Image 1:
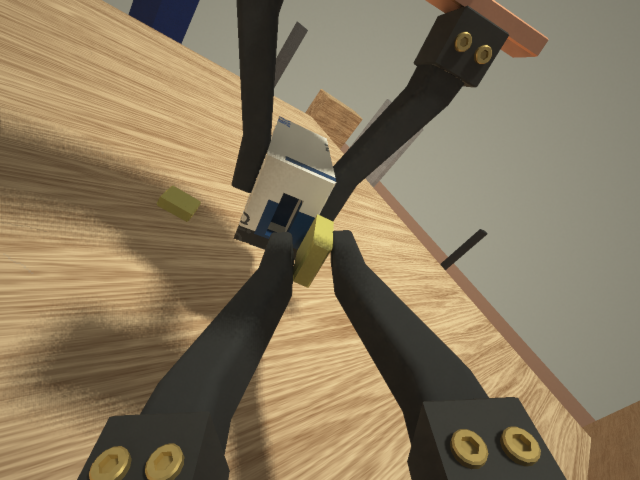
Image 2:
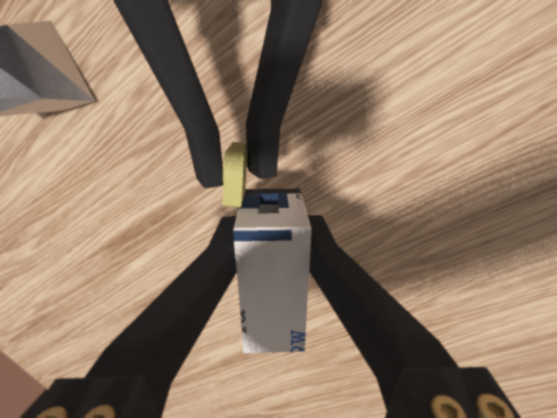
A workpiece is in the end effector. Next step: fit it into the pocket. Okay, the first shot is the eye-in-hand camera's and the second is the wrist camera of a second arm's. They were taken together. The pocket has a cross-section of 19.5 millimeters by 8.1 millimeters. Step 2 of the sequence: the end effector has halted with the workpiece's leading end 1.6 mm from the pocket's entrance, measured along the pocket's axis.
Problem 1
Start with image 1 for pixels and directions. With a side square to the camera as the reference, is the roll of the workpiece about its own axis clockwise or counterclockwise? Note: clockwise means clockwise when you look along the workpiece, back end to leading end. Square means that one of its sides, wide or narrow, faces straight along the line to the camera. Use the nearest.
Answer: Clockwise
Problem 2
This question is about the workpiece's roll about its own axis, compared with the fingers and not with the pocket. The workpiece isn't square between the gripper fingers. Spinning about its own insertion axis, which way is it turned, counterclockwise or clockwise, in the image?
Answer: clockwise
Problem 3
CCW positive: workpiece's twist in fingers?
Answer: -27°
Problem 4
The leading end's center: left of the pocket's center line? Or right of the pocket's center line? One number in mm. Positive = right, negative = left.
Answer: 12
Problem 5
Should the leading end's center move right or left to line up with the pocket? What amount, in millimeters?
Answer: Left, 12 mm
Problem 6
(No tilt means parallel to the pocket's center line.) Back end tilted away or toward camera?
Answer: toward
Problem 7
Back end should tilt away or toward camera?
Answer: away
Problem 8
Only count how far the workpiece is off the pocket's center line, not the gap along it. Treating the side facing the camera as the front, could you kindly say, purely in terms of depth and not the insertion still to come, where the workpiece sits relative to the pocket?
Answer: Behind it
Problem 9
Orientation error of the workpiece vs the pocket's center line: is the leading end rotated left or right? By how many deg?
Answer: Right, 6 degrees
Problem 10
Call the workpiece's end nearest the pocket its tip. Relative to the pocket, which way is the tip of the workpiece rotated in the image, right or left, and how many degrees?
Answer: Right, 6 degrees
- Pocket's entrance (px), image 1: (283, 218)
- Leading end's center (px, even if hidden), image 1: (315, 236)
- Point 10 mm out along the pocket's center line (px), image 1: (282, 231)
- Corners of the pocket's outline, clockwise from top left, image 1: (283, 192), (303, 201), (284, 241), (264, 234)
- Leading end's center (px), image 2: (234, 198)
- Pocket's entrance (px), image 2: (268, 203)
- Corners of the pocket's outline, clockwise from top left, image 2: (259, 194), (277, 193), (279, 213), (257, 213)
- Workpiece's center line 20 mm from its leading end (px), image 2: (236, 149)
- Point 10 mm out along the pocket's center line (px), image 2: (268, 179)
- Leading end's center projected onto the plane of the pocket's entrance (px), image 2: (235, 202)
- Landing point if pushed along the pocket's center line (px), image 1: (314, 233)
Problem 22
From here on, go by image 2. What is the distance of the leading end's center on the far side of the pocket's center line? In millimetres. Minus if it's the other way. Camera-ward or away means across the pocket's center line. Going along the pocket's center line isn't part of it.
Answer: 3
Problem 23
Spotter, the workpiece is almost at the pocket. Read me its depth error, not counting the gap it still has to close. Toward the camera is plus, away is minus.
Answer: -3 mm
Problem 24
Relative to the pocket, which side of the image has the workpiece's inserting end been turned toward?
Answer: Left
